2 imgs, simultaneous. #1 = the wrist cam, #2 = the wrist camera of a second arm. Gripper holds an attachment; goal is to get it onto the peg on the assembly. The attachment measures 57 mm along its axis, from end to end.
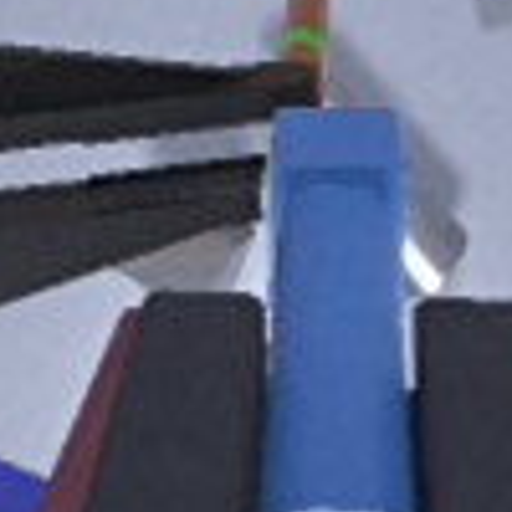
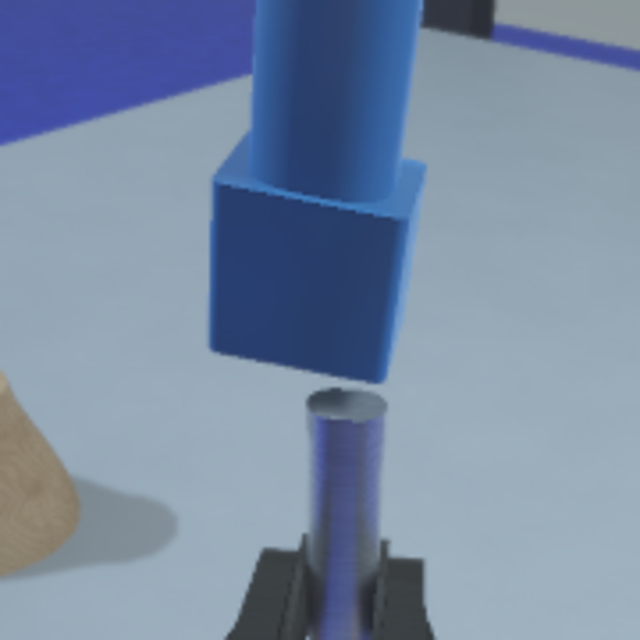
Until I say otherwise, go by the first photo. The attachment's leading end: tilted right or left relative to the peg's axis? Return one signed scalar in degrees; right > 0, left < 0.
-1

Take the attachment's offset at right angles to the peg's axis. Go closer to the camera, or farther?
Farther.

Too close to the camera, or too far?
Too close.

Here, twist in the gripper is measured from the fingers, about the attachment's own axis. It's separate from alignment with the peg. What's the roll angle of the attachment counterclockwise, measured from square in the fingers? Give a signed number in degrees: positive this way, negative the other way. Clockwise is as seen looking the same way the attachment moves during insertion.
0

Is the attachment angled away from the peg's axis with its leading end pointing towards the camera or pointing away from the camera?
Towards

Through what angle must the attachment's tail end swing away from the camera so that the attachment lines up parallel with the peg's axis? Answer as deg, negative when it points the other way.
-5

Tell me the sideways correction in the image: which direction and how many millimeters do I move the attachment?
Left, 5.0 mm

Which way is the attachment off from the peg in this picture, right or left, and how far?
Right, 5.0 mm

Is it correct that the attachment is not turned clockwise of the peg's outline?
No

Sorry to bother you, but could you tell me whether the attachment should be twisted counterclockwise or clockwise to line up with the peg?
Counterclockwise
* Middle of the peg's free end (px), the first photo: (285,204)
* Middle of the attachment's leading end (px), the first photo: (336,176)
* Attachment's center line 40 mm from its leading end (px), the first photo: (336,425)
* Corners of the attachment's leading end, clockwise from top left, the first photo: (274,105), (399,107), (397,247), (273,244)
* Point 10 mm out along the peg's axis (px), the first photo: (280,245)
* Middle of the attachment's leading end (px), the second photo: (309,335)
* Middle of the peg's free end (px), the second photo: (347,404)
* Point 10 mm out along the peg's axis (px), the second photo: (350,288)
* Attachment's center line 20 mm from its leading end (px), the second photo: (333,80)
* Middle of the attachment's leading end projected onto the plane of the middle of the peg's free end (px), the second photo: (309,366)
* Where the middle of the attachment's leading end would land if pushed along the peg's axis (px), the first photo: (336,165)

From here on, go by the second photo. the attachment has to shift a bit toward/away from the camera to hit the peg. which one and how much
toward, 5.9 mm

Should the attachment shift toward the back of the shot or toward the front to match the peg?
Toward the front
